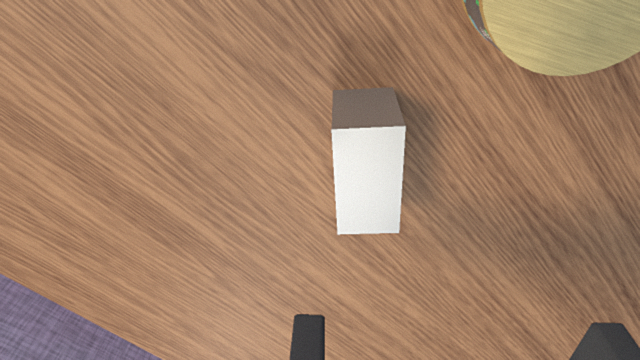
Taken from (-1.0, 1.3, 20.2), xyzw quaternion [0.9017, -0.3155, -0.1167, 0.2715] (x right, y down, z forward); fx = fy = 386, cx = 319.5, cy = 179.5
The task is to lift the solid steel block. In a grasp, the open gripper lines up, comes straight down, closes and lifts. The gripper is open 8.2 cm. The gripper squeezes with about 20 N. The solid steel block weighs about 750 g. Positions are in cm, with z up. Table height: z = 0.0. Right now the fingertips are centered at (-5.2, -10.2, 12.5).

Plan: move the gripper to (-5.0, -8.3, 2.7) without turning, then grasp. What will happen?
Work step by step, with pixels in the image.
Open fingertips: (311, 147) and (470, 149)
Their height above the table: 2.7 cm
Way in: clear.
The fingers overlap it by 2.1 cm from their tips.
Width at the pads: 3.2 cm
Once gripped, the pads press on it head-on.
Weight: about 750 g
Center of mass: (365, 160), 0.9 cm horizontally from the middle of where it's gripped
The pads can hold that.
Answer: It's held firmly, and lifts cleanly.
